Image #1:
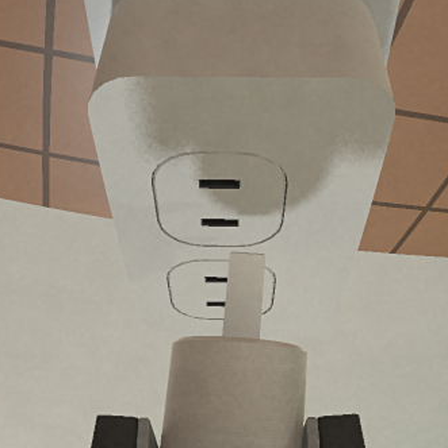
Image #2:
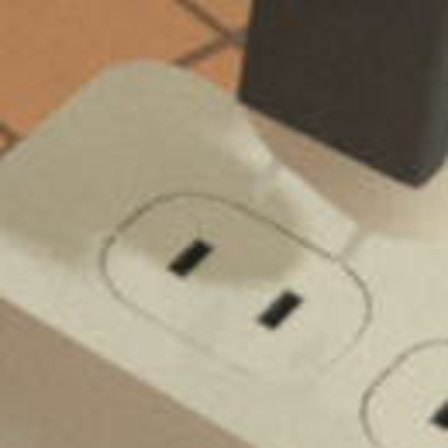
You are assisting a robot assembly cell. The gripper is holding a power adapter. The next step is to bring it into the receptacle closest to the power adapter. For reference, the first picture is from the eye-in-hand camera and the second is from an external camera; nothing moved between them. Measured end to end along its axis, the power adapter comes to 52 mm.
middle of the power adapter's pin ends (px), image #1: (247, 262)
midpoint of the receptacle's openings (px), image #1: (219, 204)
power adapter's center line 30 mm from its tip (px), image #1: (233, 421)
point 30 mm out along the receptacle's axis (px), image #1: (215, 348)
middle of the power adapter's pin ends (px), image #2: (309, 218)
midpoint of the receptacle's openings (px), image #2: (235, 284)
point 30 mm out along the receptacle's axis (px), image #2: (285, 96)
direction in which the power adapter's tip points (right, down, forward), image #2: [-0.24, 0.57, 0.78]
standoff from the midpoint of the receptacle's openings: 10.3 mm
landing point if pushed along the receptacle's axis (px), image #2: (291, 280)
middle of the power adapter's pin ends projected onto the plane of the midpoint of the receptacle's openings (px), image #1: (247, 218)

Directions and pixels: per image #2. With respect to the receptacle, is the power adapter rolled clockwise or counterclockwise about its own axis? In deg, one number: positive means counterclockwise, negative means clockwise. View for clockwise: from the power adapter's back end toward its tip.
0

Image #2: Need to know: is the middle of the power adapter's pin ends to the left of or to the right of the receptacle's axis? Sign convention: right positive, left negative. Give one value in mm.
6.3

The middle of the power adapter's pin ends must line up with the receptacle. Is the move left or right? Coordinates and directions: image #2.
left

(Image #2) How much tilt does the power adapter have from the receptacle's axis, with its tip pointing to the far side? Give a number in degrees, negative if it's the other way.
9

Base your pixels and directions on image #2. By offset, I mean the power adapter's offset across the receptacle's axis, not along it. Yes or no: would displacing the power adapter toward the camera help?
Yes

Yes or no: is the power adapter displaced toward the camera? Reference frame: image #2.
No

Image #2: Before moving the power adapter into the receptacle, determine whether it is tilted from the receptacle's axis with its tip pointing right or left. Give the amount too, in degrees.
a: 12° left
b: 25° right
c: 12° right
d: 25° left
a

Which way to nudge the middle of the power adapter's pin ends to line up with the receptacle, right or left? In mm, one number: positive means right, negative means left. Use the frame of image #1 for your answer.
-5.3
